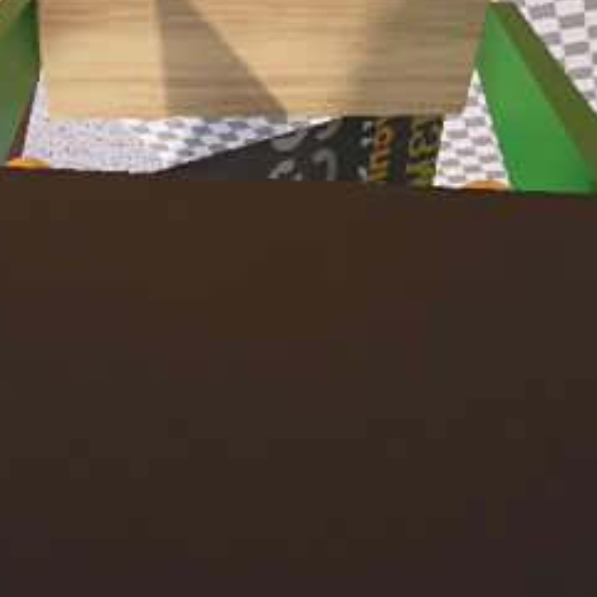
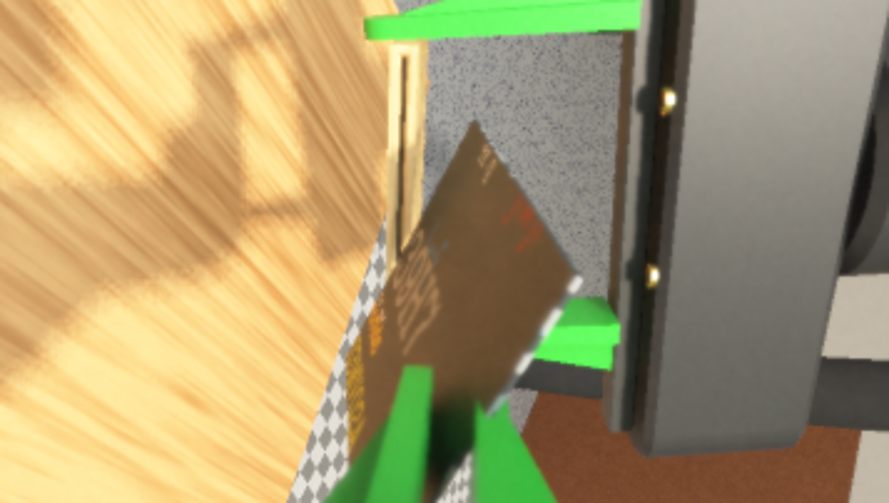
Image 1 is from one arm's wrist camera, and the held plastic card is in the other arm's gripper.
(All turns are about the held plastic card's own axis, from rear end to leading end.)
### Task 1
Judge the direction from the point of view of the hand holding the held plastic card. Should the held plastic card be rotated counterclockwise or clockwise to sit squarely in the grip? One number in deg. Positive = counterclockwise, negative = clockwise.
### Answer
+26

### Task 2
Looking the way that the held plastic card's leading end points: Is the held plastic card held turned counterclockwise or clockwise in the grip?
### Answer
clockwise

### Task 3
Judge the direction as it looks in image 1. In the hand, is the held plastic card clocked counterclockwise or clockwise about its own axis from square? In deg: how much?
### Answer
counterclockwise, 26°
